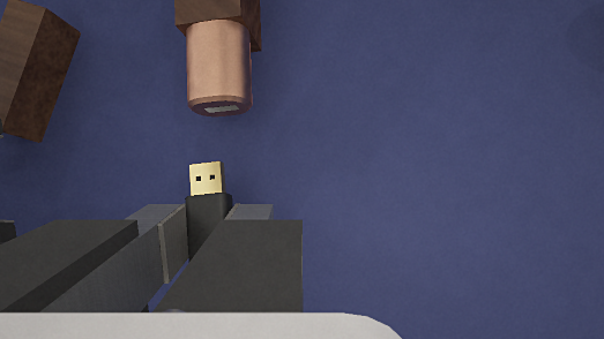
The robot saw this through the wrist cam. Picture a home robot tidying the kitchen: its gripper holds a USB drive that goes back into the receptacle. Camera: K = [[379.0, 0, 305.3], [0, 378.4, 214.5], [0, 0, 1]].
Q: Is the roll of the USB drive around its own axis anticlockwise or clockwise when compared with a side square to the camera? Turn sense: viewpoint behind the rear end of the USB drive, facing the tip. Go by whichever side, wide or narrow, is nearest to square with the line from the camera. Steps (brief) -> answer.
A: Across its tip, its midline runs from (191, 165) to (222, 161)
Square to the camera, that would run from (189, 164) to (223, 163)
So it's rolled about 22° anticlockwise
Final answer: Anticlockwise

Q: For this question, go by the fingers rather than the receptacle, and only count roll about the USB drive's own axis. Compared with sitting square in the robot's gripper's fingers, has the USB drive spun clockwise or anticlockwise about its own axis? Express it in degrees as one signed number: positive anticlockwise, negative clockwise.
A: 9

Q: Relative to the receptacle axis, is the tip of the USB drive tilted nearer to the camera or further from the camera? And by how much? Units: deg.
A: Further, 1 degree

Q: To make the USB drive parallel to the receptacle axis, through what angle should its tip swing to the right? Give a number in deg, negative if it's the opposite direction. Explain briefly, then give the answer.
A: Tip at (206, 163)
20 mm back along its center line: (210, 217)
If it were straight, that would be at (208, 217)
The difference has a component of 2.3 px to the right
At about 2.81 px/mm, that's 2.3 / 2.81 = 0.8 mm
Its rear end leans asin(0.8 / 20) = 2° that way, so its tip points to the left
Final answer: 2

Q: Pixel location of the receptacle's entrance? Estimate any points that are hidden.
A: (221, 108)

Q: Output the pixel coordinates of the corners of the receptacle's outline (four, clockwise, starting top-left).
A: (203, 108), (235, 105), (239, 109), (209, 112)

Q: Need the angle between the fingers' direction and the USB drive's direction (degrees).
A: 69 degrees

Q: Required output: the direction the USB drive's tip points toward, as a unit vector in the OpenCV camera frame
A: [-0.09, -0.99, 0.08]

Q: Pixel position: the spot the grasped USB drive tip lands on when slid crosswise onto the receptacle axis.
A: (223, 162)

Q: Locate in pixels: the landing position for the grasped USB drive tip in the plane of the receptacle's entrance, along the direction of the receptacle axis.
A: (205, 109)

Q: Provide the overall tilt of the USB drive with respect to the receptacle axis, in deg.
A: 3 degrees
